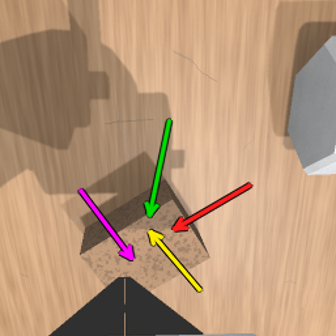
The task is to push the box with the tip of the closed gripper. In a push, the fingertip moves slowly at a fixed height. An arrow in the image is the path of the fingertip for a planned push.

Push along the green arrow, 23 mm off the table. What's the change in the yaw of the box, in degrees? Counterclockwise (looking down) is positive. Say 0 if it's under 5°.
-7
